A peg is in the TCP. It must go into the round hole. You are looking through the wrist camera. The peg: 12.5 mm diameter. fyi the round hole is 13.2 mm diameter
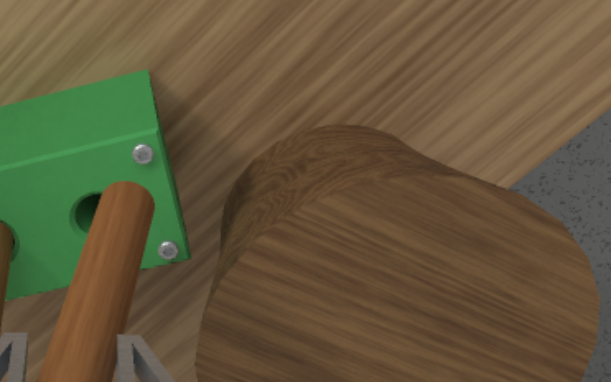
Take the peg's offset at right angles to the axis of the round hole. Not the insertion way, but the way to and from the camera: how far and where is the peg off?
21 mm too close to the camera
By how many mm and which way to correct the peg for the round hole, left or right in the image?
7 mm left
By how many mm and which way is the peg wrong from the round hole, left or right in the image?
7 mm right
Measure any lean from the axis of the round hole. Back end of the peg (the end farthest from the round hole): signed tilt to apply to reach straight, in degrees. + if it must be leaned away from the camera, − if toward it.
-5°
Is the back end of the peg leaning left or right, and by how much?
Left, 12°
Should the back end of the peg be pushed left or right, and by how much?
Right, 12°
